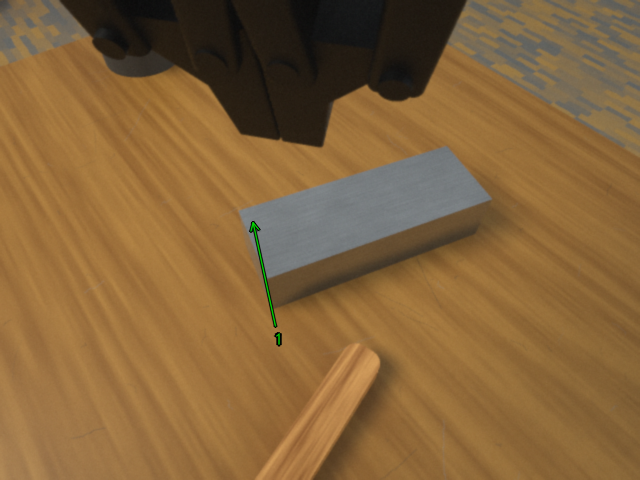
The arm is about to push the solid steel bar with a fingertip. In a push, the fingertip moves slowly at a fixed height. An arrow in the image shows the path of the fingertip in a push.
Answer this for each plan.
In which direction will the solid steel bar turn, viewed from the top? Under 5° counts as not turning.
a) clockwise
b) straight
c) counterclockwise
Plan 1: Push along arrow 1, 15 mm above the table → a
